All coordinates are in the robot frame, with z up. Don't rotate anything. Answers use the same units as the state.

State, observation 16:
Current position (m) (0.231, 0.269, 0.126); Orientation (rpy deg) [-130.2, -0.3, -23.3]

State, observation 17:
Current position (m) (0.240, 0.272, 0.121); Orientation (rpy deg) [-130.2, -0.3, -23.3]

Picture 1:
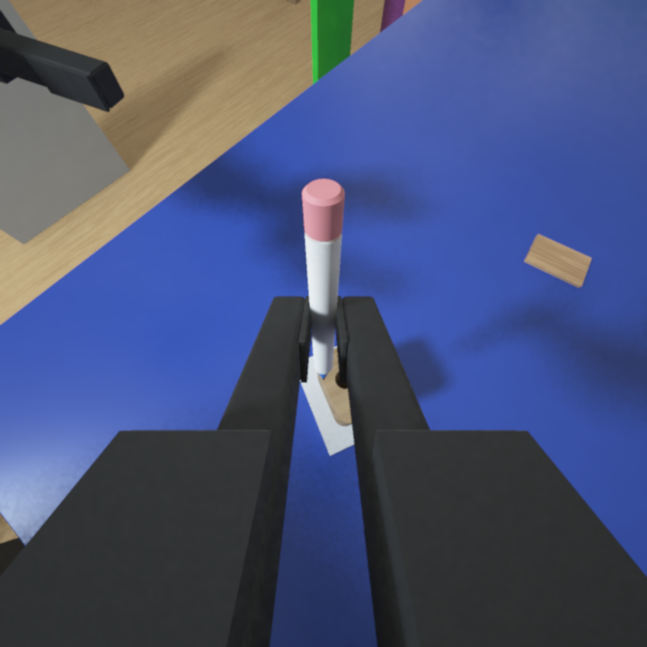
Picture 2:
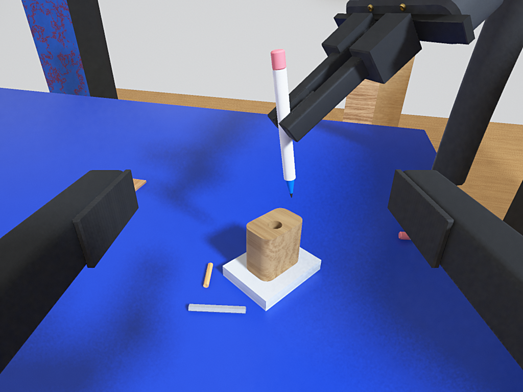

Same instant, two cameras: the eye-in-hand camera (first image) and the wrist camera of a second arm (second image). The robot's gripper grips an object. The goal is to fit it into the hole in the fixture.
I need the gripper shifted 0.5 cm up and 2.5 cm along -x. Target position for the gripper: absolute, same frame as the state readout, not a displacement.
(0.215, 0.272, 0.126)
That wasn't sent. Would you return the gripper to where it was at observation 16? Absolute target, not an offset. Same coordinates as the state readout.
(0.231, 0.269, 0.126)
